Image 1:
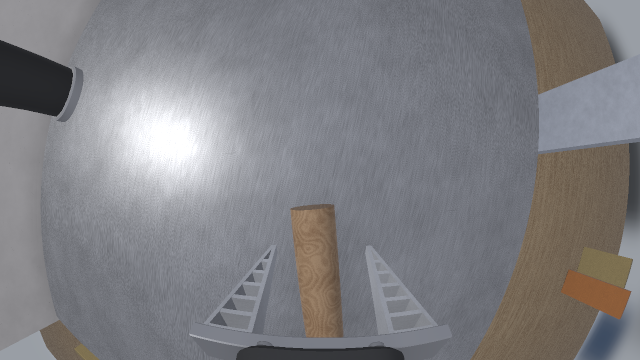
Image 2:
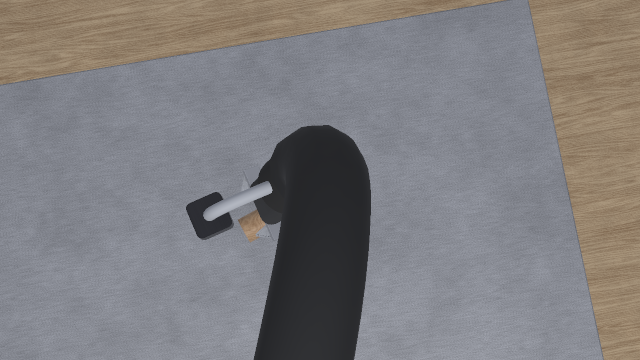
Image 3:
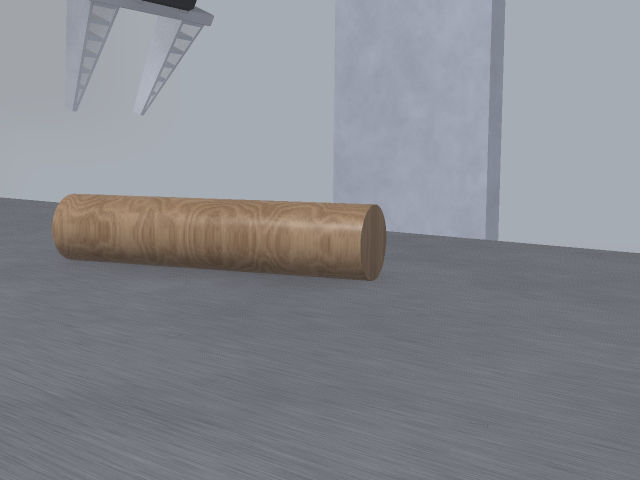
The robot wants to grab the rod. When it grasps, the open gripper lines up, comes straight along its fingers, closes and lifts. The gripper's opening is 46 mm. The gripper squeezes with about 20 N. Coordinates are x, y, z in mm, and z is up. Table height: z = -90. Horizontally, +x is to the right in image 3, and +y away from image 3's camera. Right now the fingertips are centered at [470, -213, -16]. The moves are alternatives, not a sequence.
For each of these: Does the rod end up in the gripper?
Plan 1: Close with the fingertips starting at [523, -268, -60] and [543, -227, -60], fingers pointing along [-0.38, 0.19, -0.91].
No
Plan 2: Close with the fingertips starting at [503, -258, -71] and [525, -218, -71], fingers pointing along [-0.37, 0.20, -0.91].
Yes
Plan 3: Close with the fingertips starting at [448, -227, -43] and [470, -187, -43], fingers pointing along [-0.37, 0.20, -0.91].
No
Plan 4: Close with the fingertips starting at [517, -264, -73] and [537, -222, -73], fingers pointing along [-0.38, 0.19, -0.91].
Yes
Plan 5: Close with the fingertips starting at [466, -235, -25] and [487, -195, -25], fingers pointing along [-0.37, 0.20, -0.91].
No
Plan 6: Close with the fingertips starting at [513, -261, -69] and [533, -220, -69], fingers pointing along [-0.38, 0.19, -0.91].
Yes
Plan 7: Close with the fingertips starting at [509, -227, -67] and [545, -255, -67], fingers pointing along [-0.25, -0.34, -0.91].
No
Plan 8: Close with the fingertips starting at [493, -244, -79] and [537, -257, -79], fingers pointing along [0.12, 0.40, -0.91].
No
